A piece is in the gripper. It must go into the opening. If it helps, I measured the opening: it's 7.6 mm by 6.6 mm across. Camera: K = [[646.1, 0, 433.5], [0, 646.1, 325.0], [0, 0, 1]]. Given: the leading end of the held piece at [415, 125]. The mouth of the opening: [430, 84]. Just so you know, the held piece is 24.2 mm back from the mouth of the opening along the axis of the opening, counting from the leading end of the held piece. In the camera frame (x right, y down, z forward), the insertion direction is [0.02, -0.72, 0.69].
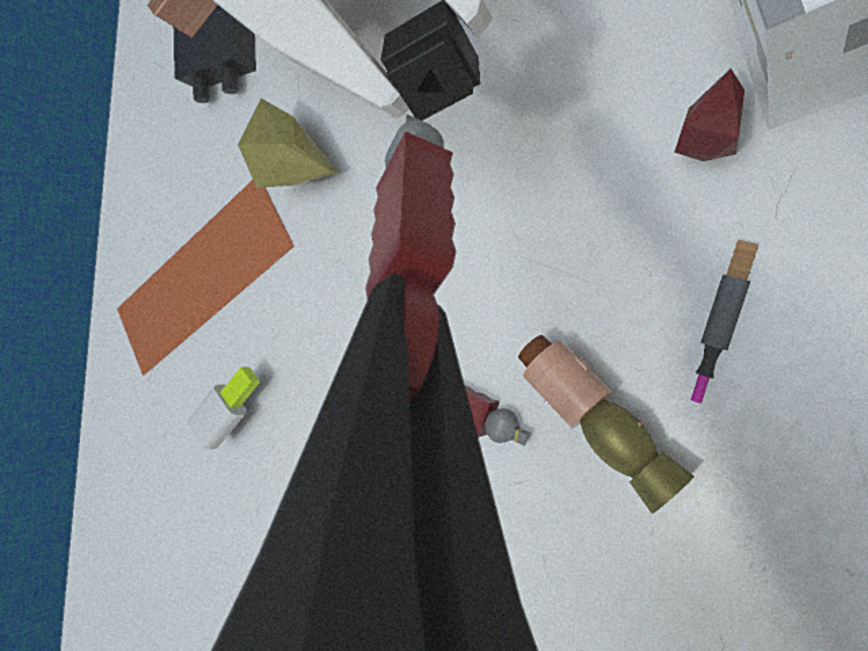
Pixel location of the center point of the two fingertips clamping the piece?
[410, 294]
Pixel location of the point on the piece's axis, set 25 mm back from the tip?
[412, 190]
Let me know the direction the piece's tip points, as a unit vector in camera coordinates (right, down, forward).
[0.00, -0.74, 0.67]
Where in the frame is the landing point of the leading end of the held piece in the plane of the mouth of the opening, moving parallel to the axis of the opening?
[419, 77]
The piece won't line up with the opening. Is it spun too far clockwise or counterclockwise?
It's spun 33° too far counterclockwise.
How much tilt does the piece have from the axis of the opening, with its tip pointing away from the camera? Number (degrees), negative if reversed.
-2
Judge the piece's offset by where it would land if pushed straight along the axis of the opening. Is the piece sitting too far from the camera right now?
No
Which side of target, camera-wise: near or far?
Near.
